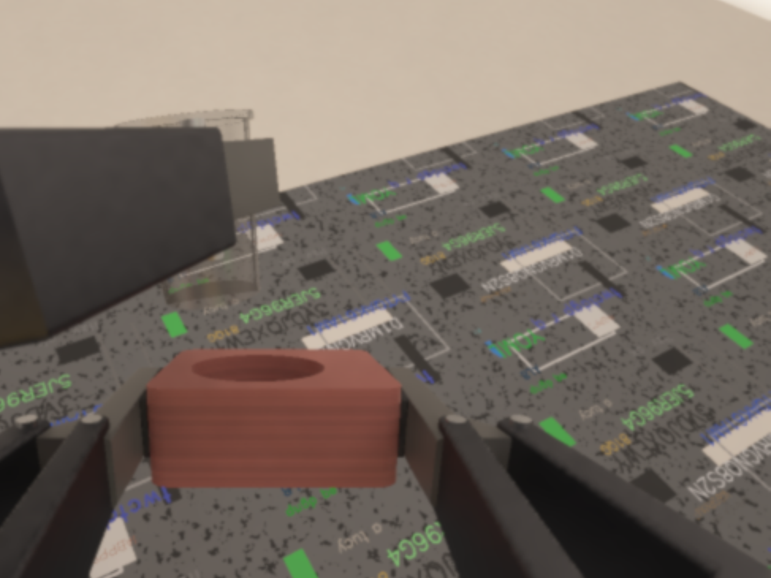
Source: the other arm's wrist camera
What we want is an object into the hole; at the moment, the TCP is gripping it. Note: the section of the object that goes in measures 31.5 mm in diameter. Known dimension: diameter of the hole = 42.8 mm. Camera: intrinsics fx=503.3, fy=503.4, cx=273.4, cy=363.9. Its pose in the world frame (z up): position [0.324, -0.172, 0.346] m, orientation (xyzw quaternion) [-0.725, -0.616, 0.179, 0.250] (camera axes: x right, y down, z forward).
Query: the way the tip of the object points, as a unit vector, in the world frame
[0.53, 0.06, -0.84]
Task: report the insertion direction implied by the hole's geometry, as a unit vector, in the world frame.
[0.68, -0.09, -0.73]
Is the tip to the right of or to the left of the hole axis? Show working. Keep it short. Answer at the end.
Tip at x=213, y=294, hole at x=257, y=366
Gap along the axis ≈ 22.2 mm
Pushed straight in, it lands at x=214, y=360
Its miss has a component of 42.9 px to the left
Scale that way ≈ 3.04 px/mm
Offset = 42.9 / 3.04 = 14.1 mm
=> left
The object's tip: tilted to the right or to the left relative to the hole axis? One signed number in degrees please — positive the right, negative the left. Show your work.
Tip at x=213, y=294
50 mm back along its center line: x=186, y=129
If it were straight, that would be at x=209, y=133
The difference has a component of 21.1 px to the left
At about 3.33 px/mm, that's 21.1 / 3.33 = 6.3 mm
Its tail end leans asin(6.3 / 50) = 7° that way, so its tip points to the right
=> +7
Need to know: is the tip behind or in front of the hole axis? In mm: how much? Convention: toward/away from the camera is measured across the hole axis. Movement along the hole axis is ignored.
Unclear from this view: somewhere between 7.0 mm behind and 18.0 mm behind. A closer look or another angle would help.
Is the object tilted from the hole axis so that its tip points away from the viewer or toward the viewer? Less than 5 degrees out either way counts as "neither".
away
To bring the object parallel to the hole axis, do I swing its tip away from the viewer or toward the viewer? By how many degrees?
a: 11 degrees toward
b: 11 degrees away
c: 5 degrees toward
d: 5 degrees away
a
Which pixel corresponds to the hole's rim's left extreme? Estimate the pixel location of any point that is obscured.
x=190, y=367
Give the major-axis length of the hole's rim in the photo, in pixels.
135 px
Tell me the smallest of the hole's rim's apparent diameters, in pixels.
27 px
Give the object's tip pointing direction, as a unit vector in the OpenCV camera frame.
[0.11, 0.91, 0.39]
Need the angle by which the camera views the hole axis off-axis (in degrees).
79 degrees
